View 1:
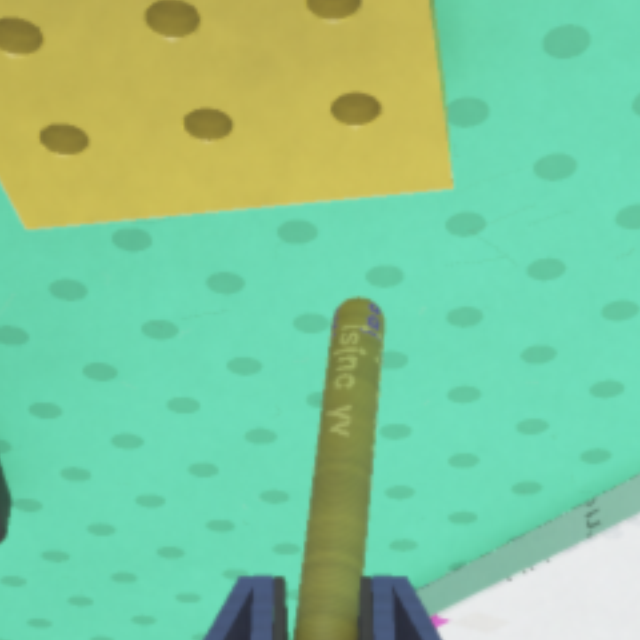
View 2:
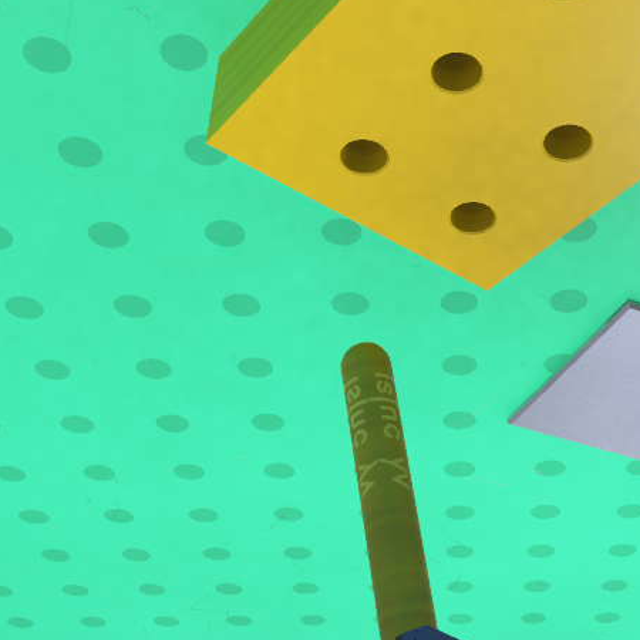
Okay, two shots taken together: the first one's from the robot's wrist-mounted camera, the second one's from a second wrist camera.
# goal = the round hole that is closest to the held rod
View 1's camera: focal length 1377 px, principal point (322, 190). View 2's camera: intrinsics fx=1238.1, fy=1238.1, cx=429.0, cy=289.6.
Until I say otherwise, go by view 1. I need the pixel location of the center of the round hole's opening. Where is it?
(355, 110)

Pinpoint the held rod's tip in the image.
(360, 303)

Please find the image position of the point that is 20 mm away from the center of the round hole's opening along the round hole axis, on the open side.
(358, 247)

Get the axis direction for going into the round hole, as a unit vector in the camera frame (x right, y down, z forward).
[0.00, -0.78, 0.62]

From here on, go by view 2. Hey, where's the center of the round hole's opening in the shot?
(363, 157)

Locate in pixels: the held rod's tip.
(362, 346)

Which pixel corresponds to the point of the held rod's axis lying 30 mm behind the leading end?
(403, 601)

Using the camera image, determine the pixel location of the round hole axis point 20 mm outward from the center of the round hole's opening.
(358, 283)

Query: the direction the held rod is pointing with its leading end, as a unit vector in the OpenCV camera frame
[-0.16, -0.79, 0.58]

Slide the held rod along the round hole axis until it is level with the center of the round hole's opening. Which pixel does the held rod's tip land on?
(370, 163)

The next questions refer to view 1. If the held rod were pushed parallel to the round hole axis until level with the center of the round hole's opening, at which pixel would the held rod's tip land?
(356, 103)

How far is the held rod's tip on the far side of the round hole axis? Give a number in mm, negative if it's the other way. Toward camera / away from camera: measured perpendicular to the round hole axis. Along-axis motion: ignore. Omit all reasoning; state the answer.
-1.3

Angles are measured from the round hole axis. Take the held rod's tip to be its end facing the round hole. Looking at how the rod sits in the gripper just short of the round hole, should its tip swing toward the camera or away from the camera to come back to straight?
Its tip should swing 8° toward the camera.

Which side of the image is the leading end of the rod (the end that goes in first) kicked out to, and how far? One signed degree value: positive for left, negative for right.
-5°

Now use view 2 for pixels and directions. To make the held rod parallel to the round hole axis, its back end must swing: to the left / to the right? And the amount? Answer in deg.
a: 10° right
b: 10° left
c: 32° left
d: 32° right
b

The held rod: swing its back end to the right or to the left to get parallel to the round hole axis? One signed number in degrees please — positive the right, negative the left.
-10
